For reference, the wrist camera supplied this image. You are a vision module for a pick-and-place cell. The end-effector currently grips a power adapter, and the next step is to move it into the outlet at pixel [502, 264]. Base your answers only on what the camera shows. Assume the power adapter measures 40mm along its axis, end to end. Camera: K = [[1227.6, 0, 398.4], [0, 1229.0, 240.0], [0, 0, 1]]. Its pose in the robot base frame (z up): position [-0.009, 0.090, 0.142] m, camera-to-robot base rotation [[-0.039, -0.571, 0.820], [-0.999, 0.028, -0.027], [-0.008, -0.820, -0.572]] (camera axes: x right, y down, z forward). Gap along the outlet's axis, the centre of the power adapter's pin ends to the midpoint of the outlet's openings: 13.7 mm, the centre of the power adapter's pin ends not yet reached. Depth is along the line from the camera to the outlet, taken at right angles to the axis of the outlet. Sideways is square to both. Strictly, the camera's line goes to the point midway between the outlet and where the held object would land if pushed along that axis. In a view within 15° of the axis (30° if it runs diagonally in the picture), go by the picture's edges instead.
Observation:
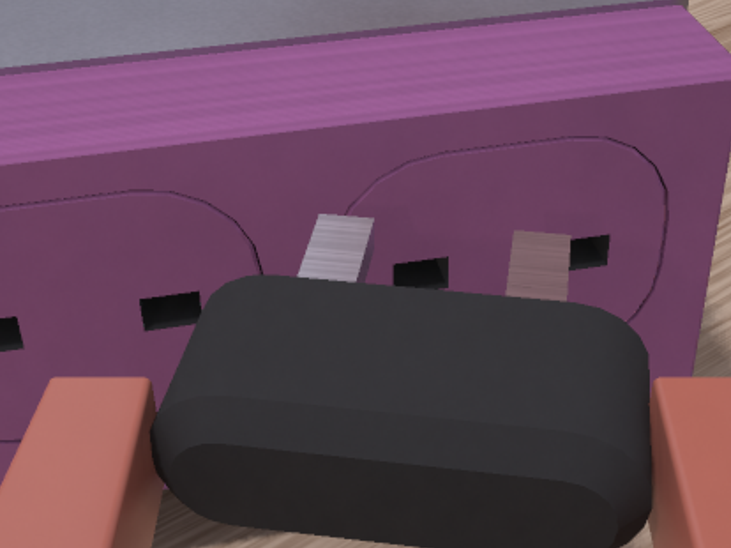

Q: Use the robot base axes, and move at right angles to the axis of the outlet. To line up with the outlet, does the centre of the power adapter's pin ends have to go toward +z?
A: No

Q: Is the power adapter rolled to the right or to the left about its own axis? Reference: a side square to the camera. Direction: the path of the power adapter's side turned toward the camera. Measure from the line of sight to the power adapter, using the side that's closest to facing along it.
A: Left

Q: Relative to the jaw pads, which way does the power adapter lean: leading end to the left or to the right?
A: Right

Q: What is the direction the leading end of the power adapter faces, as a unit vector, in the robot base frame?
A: [0.98, -0.19, 0.02]

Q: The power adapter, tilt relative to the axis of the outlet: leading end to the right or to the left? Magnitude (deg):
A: Right, 20°

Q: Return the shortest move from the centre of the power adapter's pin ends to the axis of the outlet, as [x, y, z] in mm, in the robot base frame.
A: [2.1, -11.5, -15.6]

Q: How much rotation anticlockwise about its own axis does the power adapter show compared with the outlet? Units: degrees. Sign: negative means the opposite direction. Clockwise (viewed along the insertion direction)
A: 0

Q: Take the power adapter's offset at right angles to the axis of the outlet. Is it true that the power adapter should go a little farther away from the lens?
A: Yes

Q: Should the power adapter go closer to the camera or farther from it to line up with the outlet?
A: Farther

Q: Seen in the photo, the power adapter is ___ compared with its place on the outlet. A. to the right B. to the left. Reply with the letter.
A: B

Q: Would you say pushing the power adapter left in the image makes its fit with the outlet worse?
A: Yes
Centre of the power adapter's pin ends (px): (443, 236)
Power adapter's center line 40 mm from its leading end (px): (388, 503)
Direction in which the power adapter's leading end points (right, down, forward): [0.15, -0.58, 0.80]
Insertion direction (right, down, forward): [-0.22, -0.56, 0.80]
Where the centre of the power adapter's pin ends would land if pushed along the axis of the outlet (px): (415, 173)
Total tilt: 21°
